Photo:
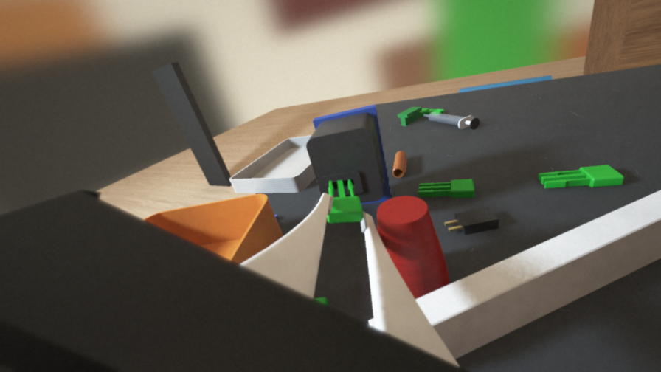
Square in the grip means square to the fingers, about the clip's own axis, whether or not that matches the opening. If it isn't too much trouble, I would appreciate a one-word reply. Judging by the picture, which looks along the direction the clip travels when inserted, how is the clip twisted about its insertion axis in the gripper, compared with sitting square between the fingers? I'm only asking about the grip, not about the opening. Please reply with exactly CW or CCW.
CCW
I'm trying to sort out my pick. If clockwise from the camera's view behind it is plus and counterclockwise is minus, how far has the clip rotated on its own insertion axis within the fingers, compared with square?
-29°
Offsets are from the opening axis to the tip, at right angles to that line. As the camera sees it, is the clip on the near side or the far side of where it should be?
the near side
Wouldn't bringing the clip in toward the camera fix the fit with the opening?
No
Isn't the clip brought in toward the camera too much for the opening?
Yes
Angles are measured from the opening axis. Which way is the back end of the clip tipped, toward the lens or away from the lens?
Toward the lens
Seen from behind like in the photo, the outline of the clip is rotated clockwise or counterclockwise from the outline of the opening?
clockwise
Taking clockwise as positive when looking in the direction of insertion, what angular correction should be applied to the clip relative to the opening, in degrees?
-12°
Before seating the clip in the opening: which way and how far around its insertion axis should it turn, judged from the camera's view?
counterclockwise 12°
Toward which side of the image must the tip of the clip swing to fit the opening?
Right
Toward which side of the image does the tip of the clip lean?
Left
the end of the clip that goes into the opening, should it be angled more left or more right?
right
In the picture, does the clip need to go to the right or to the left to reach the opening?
It needs to go to the right.
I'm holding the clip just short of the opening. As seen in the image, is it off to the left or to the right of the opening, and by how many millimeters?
To the left, 2.2 mm
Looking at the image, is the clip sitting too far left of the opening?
Yes
